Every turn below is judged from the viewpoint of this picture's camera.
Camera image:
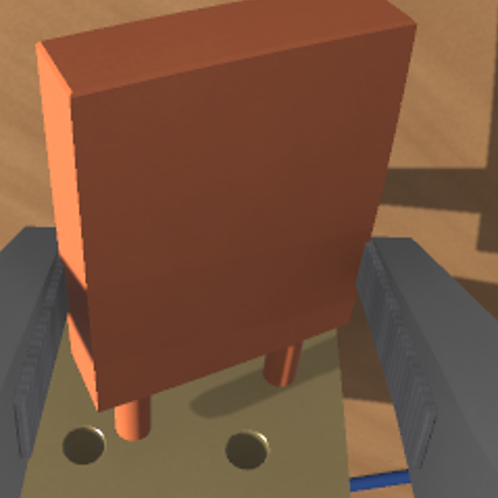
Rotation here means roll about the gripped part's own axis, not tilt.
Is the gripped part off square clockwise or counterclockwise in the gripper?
counterclockwise
